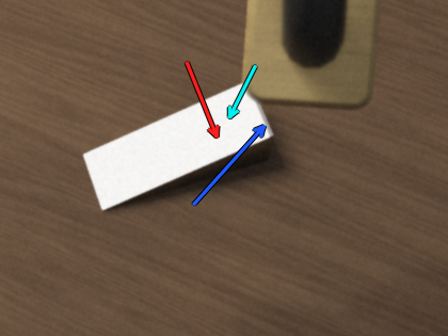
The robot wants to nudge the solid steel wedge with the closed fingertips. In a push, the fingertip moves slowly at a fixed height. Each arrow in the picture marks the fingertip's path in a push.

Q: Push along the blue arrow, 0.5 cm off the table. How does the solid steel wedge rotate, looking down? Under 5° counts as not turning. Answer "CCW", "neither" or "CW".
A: CCW
